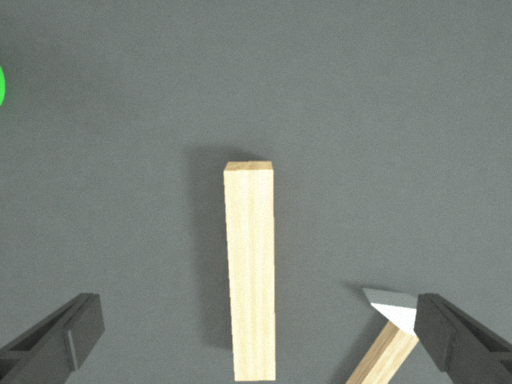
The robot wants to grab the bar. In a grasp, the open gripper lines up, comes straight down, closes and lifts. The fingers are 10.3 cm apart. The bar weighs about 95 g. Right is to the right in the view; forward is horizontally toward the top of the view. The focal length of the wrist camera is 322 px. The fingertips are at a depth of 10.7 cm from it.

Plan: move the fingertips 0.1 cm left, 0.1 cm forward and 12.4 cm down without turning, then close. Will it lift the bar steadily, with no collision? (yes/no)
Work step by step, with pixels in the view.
Open fingertips: [183, 197] and [331, 197]
Their height above the table: 1.8 cm
Way in: clear.
The fingers overlap it by 1.2 cm from their tips.
Width at the pads: 3.1 cm
Once gripped, the pads press on it head-on.
Weight: about 95 g
Center of mass: [252, 275], 6.3 cm horizontally from the middle of where it's gripped
The pads can hold that.
Answer: yes

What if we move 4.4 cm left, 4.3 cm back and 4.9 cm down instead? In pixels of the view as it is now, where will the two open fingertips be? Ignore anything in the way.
[72, 322] and [272, 323]

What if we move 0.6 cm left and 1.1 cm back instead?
[90, 339] and [392, 339]

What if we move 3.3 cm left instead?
[3, 311] and [314, 311]

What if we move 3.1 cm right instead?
[195, 312] and [508, 312]

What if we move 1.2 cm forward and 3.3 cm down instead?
[136, 237] and [381, 236]

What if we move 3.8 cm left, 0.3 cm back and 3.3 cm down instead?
[51, 267] and [288, 267]
